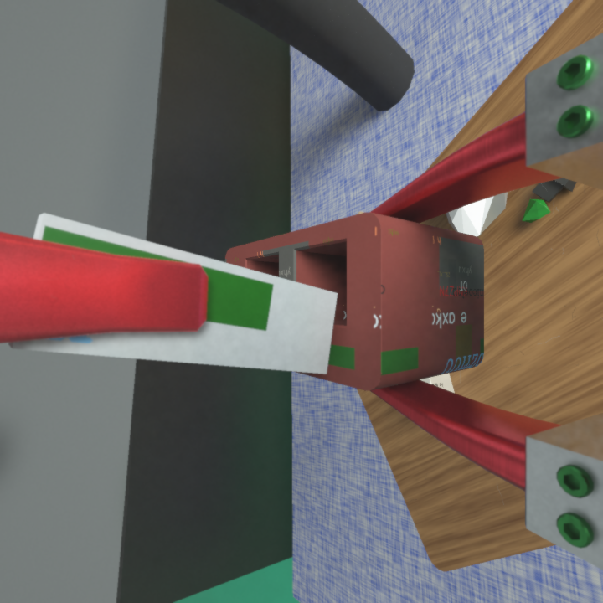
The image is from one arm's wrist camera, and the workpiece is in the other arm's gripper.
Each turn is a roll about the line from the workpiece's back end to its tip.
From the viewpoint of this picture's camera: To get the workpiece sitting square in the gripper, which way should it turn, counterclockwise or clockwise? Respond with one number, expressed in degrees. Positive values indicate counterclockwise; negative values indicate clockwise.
0
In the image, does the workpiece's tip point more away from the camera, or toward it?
Away
